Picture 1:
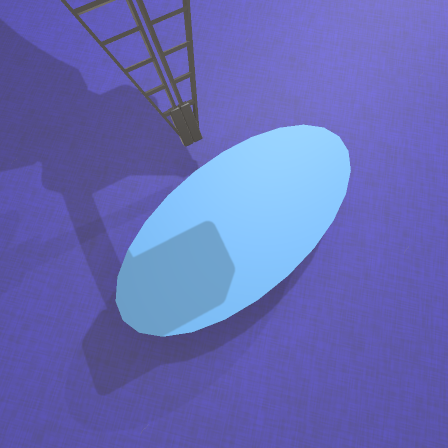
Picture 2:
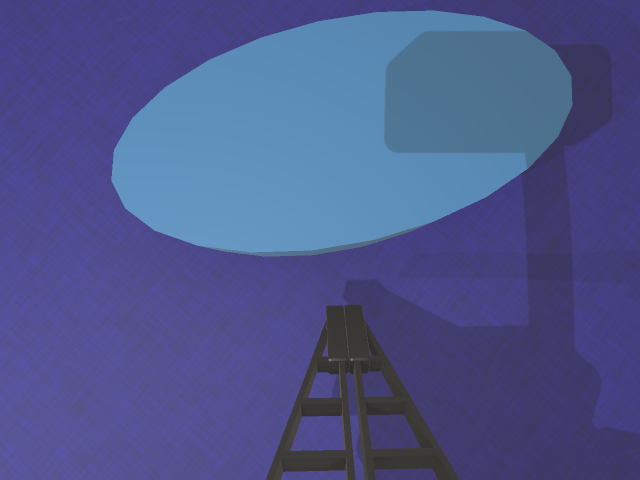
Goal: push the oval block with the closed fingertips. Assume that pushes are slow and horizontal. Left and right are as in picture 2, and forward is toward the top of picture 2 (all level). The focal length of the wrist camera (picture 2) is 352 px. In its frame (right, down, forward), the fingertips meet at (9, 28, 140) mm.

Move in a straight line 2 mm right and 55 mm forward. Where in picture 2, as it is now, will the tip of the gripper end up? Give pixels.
(348, 176)

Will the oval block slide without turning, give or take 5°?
Yes.
